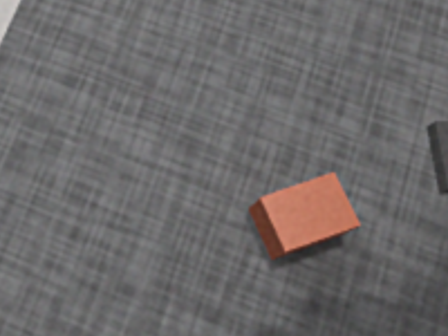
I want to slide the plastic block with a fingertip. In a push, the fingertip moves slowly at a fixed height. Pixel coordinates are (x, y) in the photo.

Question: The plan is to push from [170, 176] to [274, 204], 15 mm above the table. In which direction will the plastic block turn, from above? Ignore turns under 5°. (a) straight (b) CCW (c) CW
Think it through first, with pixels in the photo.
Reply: In the photo, it goes mostly right.
The center of mass is at [302, 216]. Projected to the push's height, it's at [306, 213].
The push's line passes through the center of mass.
Pushing right, through the center of mass, slides it with almost no turn.
Answer: a
